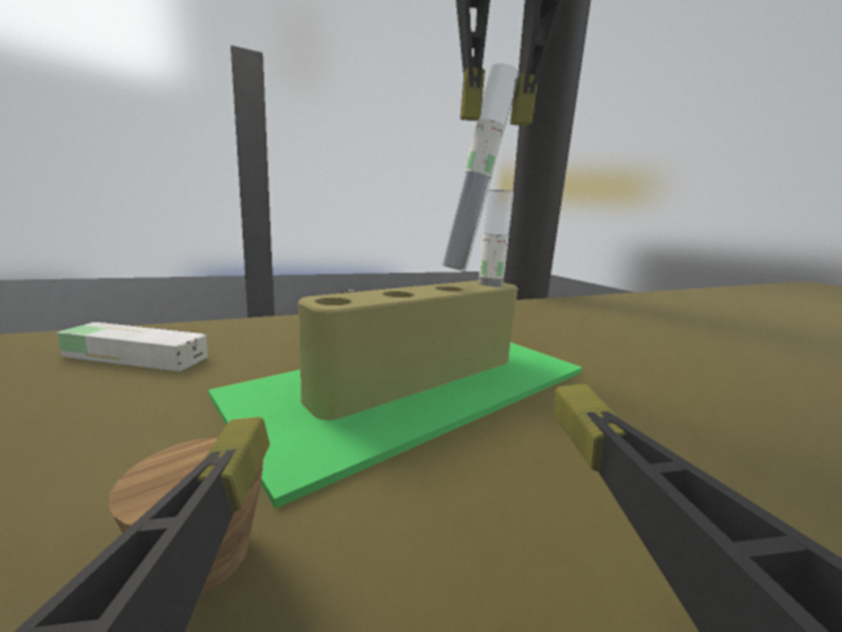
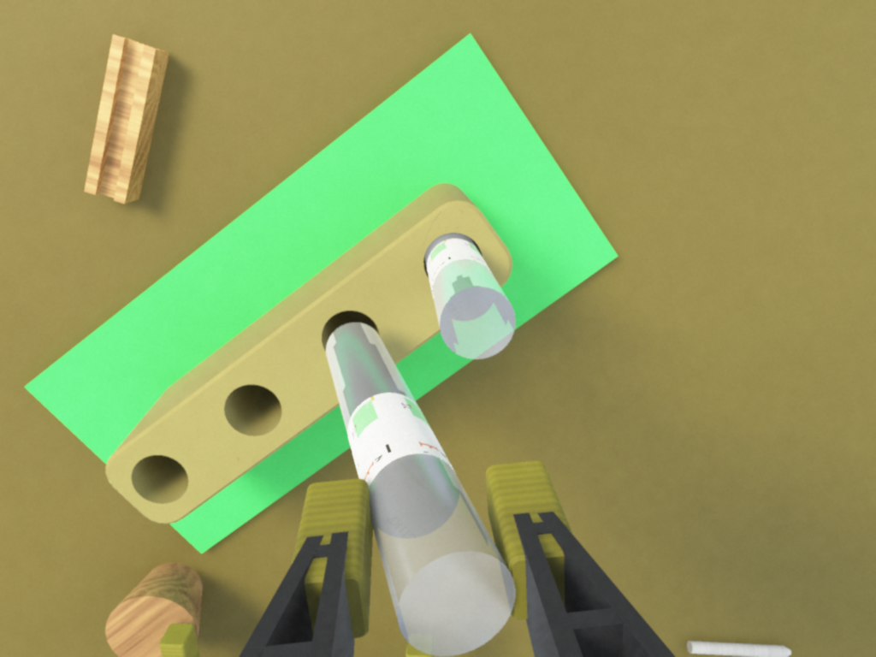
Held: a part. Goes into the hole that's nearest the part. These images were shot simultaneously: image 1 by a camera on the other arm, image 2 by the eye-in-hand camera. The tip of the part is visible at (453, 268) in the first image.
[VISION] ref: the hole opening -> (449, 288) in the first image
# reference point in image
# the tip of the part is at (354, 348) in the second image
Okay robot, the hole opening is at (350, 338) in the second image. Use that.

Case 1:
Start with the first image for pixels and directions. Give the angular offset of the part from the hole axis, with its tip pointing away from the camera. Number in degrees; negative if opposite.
-2.9
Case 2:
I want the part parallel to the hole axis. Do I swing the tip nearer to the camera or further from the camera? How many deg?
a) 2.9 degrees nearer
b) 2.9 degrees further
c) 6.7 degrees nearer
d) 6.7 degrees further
b
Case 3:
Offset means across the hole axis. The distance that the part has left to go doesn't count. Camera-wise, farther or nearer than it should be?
Farther
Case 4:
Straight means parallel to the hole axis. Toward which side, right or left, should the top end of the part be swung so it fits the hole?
left
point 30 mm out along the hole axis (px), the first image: (453, 241)
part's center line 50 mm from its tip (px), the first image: (474, 188)
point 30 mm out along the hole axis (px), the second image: (344, 372)
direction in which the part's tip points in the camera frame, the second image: [-0.25, -0.27, 0.93]
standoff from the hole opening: 13.4 mm
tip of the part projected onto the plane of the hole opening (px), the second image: (356, 334)
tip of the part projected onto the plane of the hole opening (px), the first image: (452, 288)
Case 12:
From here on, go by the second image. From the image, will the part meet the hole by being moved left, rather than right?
Yes
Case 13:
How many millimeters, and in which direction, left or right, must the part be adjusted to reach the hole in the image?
1.6 mm, left
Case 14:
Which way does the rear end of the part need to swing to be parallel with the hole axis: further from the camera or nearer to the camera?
further
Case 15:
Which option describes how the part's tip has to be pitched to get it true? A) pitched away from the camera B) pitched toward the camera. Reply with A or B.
B
